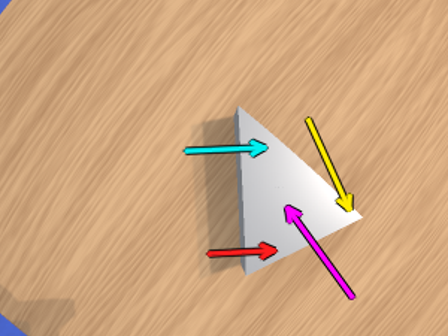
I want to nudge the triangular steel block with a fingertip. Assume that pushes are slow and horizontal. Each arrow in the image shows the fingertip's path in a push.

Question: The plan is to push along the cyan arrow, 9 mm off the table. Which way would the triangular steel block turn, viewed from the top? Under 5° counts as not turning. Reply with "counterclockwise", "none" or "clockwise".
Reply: clockwise
